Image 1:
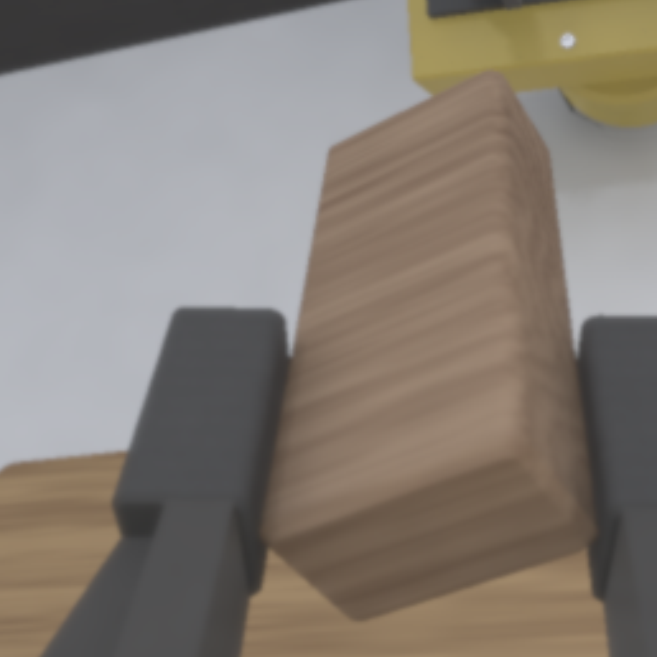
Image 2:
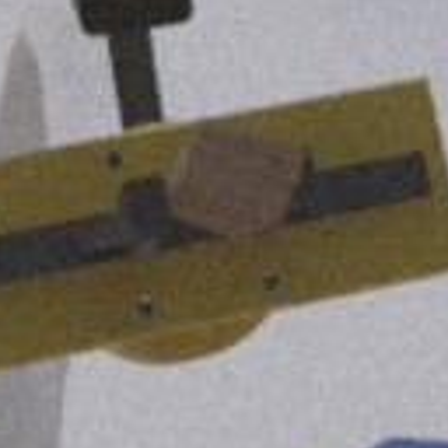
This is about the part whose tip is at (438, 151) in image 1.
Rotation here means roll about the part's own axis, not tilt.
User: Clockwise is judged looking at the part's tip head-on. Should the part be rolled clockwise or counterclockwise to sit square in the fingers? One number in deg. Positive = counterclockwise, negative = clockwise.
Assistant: 30.9
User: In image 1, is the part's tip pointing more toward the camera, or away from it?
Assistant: Away
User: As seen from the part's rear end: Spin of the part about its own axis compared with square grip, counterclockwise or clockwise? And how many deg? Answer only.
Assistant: 30.9 deg counterclockwise
